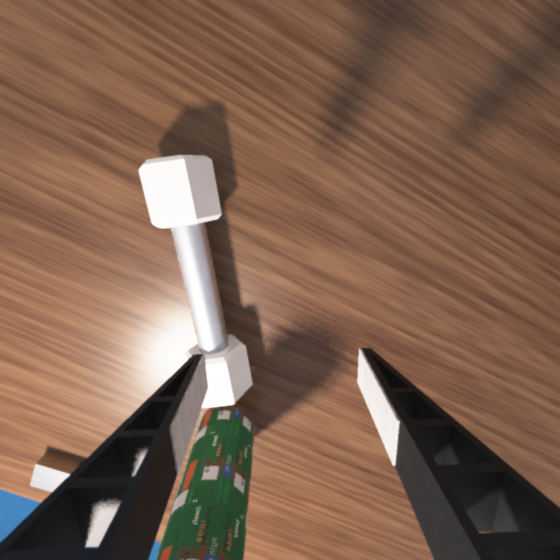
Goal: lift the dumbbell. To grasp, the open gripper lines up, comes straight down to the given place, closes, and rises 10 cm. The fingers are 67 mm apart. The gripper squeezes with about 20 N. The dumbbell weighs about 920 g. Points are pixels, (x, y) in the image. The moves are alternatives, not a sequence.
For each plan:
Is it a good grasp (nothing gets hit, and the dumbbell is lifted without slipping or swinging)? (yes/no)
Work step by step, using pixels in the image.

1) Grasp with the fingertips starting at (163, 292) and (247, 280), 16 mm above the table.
Way in: clear.
The fingers overlap it by 18 mm from their tips.
Width at the pads: 23 mm
Once gripped, the pads press on it head-on.
Weight: about 920 g
Center of mass: (201, 288), 0 mm horizontally from the middle of where it's gripped
The pads can hold that.
Answer: yes

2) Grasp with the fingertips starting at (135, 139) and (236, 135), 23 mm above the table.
Way in: clear.
Between the pads: nothing. They close 3 mm to the side of it.
Answer: no

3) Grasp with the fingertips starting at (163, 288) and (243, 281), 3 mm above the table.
Way in: clear.
The fingers overlap it by 31 mm from their tips.
Width at the pads: 24 mm
Once gripped, the pads press on it head-on.
Weight: about 920 g
Center of mass: (201, 288), 3 mm horizontally from the middle of where it's gripped
The pads can hold that.
Answer: yes

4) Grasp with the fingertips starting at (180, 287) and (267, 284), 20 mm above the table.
Way in: clear.
The fingers overlap it by 14 mm from their tips.
Width at the pads: 24 mm
Once gripped, the pads press on it head-on.
Weight: about 920 g
Center of mass: (201, 288), 1 mm horizontally from the middle of where it's gripped
The pads can hold that.
Answer: yes
